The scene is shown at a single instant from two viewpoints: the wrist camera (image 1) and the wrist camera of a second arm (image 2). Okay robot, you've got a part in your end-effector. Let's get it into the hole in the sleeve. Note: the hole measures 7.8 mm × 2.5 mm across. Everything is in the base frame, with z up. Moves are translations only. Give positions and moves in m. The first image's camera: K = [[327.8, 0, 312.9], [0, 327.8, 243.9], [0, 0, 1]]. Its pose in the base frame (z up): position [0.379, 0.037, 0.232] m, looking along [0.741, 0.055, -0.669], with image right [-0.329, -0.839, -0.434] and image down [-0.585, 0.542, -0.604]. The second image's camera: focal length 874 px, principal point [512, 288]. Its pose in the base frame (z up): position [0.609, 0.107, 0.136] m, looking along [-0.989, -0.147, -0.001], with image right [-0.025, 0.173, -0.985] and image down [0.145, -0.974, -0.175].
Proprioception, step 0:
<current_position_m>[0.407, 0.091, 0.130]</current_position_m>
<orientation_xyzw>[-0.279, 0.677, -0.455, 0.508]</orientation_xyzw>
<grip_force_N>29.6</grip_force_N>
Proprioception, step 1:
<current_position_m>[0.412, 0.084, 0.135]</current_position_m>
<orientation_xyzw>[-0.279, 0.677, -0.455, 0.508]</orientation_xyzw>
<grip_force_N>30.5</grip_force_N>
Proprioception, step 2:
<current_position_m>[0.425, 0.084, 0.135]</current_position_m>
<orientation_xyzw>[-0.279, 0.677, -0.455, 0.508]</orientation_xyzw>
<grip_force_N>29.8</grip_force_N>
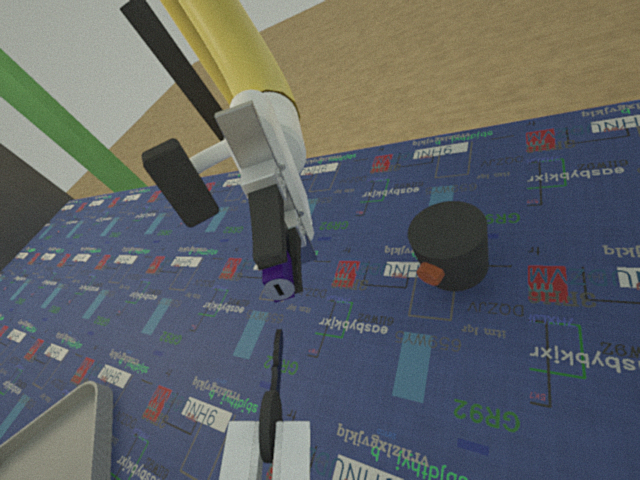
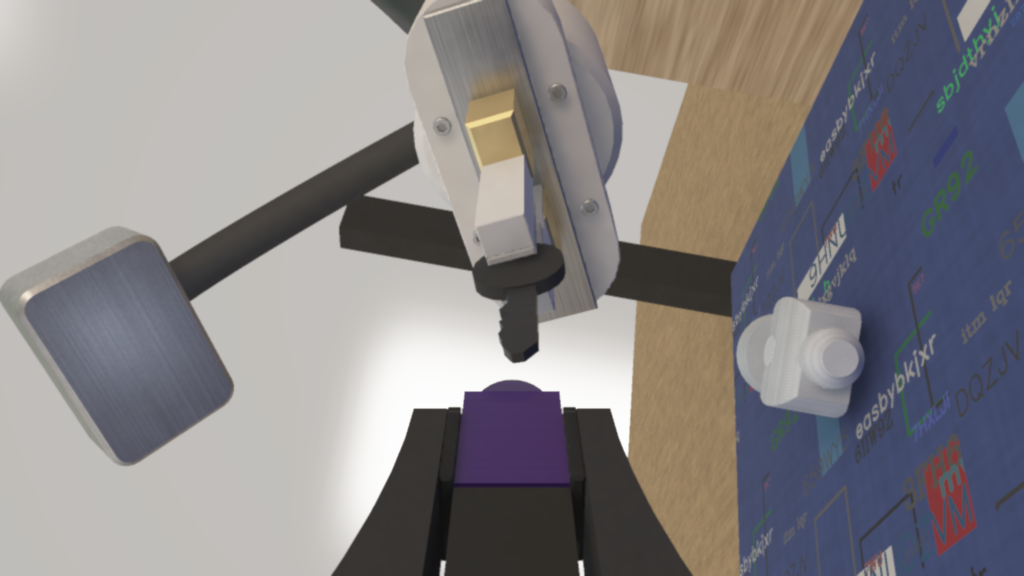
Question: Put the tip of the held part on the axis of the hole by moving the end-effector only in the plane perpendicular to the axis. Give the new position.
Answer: [0.425, 0.083, 0.136]
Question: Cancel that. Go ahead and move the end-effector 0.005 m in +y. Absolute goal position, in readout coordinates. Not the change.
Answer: [0.425, 0.089, 0.135]
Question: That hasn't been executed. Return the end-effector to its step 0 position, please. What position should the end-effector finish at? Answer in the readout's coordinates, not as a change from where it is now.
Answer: [0.407, 0.091, 0.130]
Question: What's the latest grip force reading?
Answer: 29.8 N
